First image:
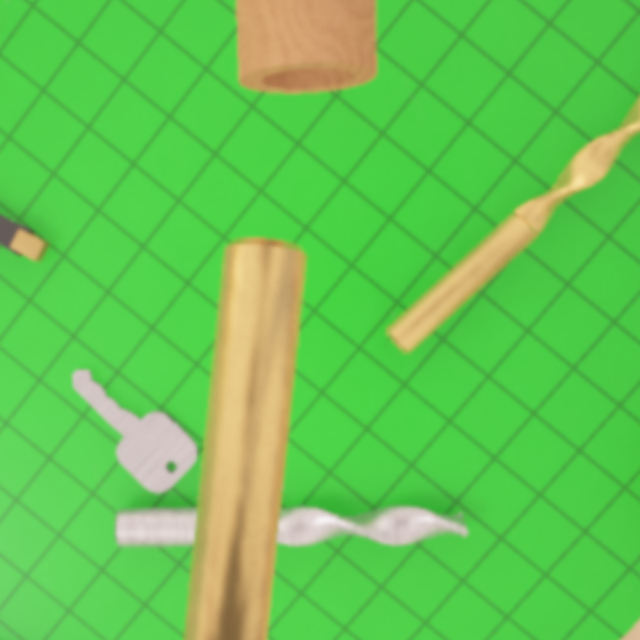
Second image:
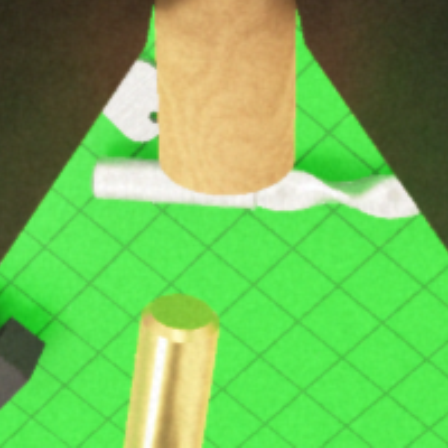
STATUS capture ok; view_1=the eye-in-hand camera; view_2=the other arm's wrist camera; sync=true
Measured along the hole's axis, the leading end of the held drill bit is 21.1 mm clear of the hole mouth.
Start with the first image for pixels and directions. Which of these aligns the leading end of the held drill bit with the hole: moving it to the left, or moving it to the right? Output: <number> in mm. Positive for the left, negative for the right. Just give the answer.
-5.7
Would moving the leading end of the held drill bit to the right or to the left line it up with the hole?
Right
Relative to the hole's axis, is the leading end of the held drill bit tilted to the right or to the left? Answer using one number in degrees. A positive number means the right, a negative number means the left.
7
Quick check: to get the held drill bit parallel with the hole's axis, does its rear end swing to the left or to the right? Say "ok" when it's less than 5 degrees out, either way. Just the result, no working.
Right
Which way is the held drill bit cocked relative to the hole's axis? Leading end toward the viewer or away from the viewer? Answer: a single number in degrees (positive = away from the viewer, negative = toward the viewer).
8
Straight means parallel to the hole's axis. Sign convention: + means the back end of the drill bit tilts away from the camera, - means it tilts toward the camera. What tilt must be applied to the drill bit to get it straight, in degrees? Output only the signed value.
+8
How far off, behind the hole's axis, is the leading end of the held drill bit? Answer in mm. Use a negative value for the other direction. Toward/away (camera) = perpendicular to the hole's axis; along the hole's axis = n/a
-4.8
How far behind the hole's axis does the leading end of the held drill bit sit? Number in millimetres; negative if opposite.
-4.8
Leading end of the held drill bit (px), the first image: (266, 244)
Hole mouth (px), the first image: (307, 78)
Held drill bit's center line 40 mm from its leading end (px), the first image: (233, 555)
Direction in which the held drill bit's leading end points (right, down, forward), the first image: [0.10, -0.99, 0.00]
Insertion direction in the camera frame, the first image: [-0.03, -0.99, -0.13]
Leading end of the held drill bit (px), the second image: (181, 311)
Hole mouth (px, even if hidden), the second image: (227, 157)
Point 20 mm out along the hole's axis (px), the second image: (228, 284)
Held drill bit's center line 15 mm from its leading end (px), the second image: (167, 409)
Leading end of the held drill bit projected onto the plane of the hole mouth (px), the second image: (177, 175)
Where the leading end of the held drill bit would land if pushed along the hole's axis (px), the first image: (261, 72)
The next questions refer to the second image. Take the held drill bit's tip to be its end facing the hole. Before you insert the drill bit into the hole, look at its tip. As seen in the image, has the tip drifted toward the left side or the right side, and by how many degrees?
The right side, 8 degrees
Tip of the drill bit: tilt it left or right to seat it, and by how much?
Left by 8°
